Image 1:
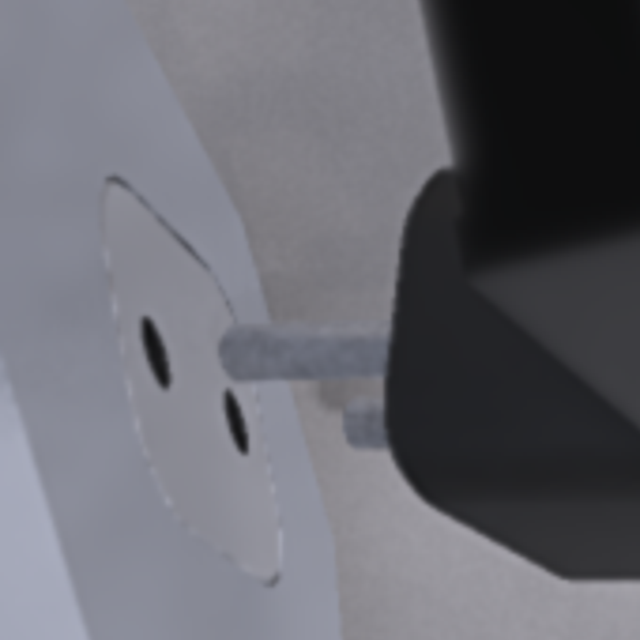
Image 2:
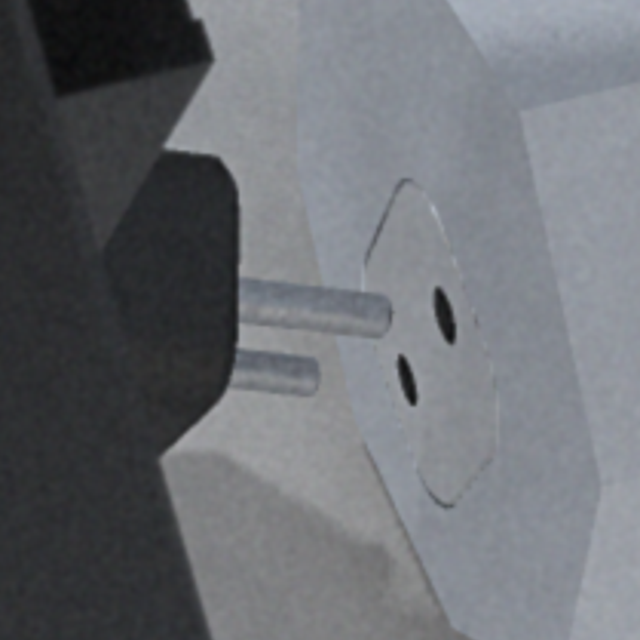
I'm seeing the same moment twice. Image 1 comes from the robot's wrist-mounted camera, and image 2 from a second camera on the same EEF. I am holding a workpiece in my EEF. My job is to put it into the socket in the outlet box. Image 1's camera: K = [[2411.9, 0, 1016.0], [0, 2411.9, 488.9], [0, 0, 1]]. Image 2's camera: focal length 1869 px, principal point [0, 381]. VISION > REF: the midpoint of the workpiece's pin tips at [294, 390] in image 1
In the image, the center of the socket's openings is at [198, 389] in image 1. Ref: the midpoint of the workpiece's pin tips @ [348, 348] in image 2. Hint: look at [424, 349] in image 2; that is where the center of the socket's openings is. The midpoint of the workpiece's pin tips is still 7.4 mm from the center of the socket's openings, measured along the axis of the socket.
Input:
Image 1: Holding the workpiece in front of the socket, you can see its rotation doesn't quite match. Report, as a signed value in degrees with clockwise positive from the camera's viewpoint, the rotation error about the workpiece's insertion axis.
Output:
+2.2 degrees
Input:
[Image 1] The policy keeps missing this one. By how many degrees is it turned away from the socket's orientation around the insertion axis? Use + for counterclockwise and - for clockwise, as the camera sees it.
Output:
-2.2°
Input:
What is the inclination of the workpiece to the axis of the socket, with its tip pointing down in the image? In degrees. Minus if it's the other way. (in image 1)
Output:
-11.0
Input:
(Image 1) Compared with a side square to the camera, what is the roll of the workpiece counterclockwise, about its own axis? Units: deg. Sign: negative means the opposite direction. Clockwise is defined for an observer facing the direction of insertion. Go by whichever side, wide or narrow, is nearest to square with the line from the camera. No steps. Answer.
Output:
-17.9
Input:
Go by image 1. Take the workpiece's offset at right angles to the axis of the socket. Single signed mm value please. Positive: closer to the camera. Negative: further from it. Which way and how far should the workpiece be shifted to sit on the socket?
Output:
-1
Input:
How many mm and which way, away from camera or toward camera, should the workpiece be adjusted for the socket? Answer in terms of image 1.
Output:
1 mm away from the camera.
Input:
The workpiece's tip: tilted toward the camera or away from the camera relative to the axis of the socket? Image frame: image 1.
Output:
Away
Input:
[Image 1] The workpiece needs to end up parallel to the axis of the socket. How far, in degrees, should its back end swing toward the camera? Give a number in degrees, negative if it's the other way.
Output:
-18.1
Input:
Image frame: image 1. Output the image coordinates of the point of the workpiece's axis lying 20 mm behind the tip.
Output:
[528, 384]
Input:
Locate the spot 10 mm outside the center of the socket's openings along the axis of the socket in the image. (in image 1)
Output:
[322, 358]
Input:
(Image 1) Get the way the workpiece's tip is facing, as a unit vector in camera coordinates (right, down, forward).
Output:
[-0.97, 0.01, 0.23]
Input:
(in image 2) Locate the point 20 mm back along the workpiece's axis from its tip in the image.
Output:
[157, 326]
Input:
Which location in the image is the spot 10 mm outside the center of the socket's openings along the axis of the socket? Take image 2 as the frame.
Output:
[330, 373]
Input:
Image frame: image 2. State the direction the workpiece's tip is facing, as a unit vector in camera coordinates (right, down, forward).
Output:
[0.98, 0.11, 0.18]
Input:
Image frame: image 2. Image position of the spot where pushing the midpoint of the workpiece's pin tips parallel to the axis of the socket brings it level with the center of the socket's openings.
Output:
[418, 331]
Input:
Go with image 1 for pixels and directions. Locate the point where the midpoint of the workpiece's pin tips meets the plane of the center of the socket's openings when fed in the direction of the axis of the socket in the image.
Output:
[202, 413]
